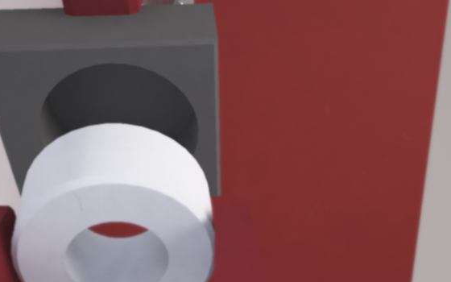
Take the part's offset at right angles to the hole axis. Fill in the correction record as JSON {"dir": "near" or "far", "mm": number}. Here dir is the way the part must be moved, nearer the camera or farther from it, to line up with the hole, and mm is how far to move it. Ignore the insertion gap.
{"dir": "far", "mm": 8.6}
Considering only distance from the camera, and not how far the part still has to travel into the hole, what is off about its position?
It is too close to the camera
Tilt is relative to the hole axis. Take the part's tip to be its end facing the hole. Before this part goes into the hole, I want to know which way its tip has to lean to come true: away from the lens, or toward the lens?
Toward the lens
